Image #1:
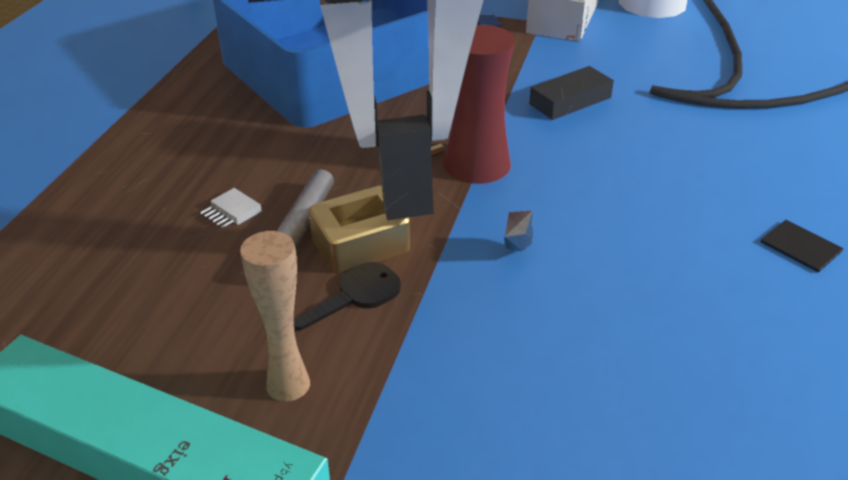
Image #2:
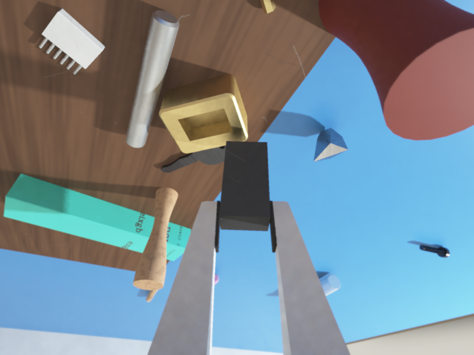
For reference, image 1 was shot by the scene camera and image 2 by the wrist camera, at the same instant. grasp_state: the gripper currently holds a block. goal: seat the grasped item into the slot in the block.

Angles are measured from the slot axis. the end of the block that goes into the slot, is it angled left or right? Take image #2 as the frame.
right

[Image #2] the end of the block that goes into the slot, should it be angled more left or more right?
left

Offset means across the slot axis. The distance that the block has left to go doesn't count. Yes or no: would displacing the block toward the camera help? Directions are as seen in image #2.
Yes

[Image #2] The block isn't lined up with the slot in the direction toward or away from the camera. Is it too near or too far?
Too far

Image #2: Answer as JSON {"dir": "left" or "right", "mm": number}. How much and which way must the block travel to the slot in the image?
{"dir": "left", "mm": 23.2}

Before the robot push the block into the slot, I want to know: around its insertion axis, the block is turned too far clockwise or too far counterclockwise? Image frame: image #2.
Too far clockwise

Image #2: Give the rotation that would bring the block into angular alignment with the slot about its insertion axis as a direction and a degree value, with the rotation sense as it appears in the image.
anticlockwise 16 deg

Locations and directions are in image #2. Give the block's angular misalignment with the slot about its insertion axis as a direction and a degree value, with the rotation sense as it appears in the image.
clockwise 16 deg
